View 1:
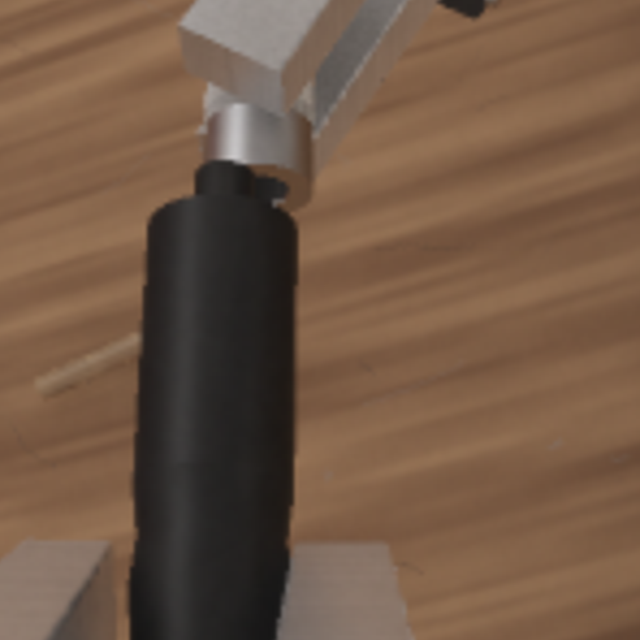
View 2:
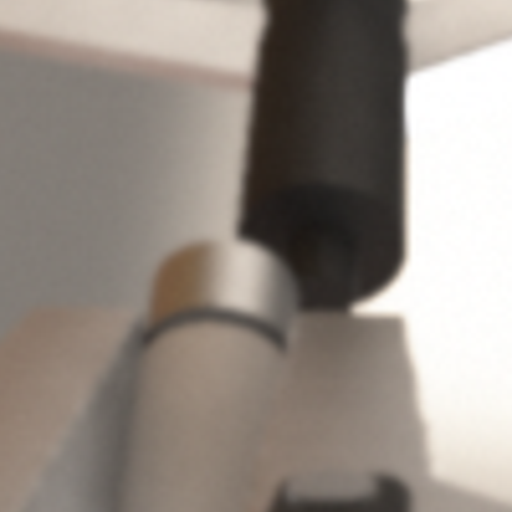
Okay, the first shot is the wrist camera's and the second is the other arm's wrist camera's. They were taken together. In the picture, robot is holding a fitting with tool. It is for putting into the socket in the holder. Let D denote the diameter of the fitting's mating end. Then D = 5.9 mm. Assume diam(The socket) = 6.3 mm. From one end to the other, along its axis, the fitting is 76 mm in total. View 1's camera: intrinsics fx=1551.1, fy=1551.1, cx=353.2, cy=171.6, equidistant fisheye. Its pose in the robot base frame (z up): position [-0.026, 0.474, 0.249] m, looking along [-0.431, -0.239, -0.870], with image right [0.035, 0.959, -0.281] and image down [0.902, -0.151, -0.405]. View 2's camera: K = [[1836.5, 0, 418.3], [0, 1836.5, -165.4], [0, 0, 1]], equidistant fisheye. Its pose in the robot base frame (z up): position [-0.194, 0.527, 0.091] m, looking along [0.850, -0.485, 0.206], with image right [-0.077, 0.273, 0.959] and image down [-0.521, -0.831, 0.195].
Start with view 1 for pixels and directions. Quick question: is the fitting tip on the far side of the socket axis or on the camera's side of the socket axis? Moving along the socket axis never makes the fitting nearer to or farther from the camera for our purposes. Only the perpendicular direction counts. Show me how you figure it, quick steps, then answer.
View 1: tip at x=225, y=173, socket at x=257, y=191
View 2: tip at x=319, y=301, socket at x=224, y=294
Let g be the gap along the axis, d the offset away from view 1's camera, and s the offset to the right in view 1
s ≈ -3.3 mm
In view 1 it looks -1.6 mm out along the axis: 0.88 g + 0.48 d + 0.01 s = -1.6
In view 2 it looks 7.5 mm across the axis (right is positive): -0.97 d - 0.23 s = 7.5
Solving: g = 2.0 mm, d = -6.9 mm
So: Camera's side
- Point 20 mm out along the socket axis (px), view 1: x=252, y=372
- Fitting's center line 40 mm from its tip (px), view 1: x=211, y=573
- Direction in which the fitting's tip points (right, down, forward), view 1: [0.00, -0.87, 0.49]
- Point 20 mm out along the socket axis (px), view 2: x=242, y=133
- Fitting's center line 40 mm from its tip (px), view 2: x=335, y=12
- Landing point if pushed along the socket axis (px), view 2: x=318, y=318
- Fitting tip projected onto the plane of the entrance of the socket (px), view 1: x=225, y=156
